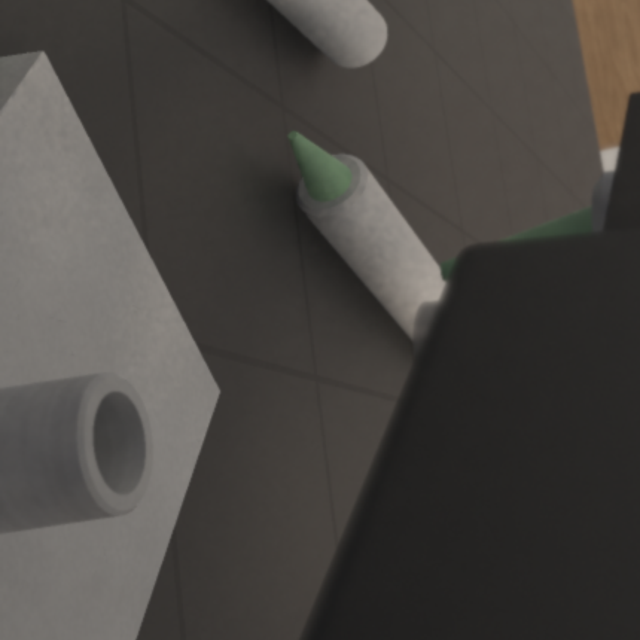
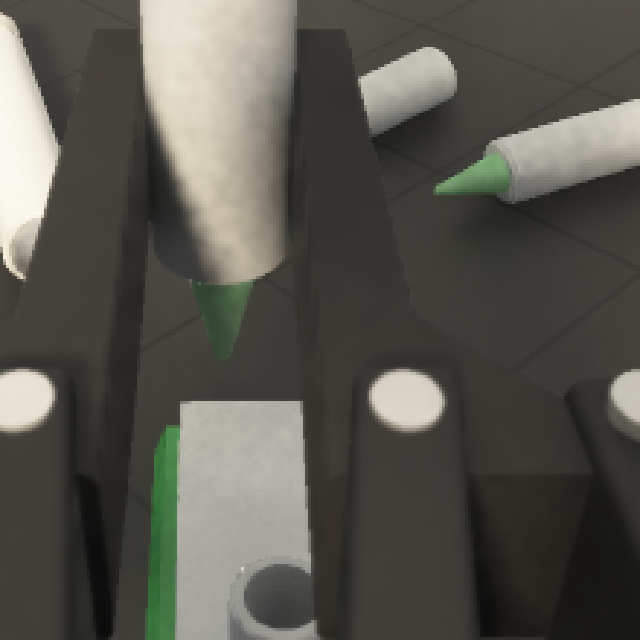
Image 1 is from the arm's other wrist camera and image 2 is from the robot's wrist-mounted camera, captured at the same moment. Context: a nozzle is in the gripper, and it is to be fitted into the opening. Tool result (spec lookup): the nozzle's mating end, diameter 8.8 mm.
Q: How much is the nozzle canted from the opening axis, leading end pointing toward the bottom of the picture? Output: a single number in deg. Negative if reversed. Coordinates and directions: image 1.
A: -1
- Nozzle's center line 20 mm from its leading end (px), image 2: [220, 209]
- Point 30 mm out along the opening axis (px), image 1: [453, 392]
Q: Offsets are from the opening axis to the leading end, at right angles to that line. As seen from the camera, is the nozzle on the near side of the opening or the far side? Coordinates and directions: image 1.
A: far
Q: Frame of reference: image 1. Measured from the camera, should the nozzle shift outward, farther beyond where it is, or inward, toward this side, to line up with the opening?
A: Inward
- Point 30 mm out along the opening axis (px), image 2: [290, 408]
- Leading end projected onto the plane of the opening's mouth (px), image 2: [223, 538]
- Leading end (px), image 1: [443, 272]
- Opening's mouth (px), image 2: [283, 596]
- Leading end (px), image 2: [222, 353]
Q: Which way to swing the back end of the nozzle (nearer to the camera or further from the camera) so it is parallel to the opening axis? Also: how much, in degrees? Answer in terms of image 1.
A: 2° further
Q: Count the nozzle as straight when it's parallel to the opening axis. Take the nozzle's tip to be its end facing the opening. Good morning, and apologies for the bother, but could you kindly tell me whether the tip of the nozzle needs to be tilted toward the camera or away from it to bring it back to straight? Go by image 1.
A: Toward
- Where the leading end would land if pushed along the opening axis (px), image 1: [116, 321]
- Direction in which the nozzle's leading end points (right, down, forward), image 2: [0.01, 0.83, 0.55]
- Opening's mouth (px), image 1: [120, 442]
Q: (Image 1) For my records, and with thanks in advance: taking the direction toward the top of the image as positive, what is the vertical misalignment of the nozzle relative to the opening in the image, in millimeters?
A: +10.9 mm
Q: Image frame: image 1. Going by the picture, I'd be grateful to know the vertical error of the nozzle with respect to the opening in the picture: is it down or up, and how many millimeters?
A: Up, 10.9 mm
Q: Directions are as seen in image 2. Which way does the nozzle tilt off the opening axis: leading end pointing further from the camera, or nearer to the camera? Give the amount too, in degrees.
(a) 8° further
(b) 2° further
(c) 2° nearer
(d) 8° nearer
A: b
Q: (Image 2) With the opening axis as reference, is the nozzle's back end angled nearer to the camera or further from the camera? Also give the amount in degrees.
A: 2° nearer
